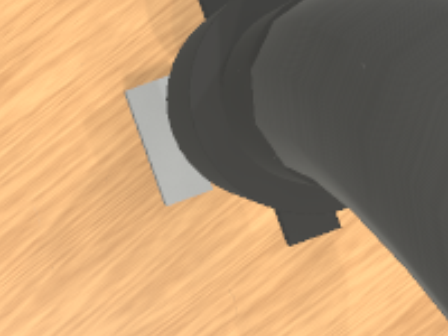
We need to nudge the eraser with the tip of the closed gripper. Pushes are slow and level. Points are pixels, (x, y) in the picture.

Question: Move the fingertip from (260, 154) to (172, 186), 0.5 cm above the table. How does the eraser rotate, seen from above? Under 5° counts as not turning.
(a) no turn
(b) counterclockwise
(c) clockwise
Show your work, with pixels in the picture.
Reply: In the picture, it goes mostly left.
The center of mass is at (167, 140).
The push's line passes below the center of mass.
Pushing left, below the center of mass, turns it clockwise.
Answer: c
